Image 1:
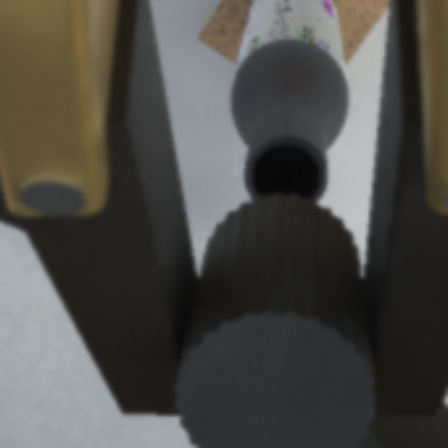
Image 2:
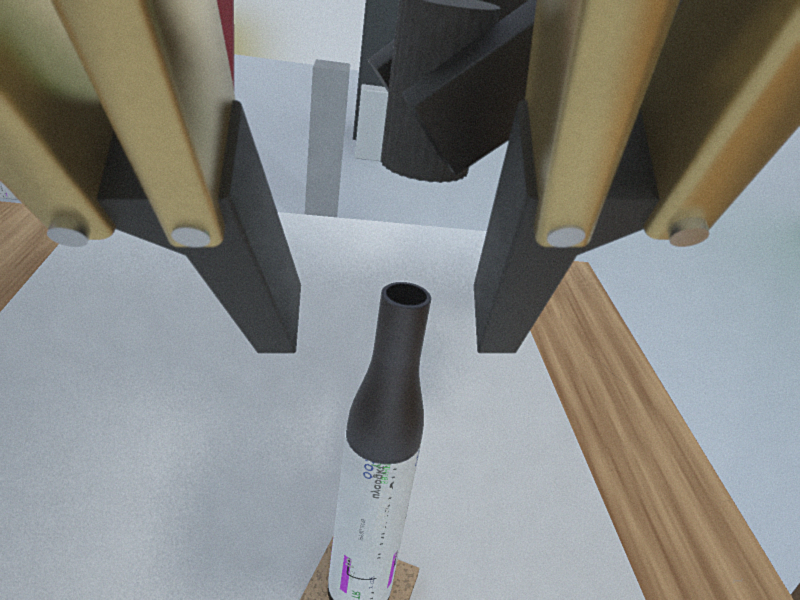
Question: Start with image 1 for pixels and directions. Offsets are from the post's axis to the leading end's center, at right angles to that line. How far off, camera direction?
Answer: 0.6 mm too far from the camera.
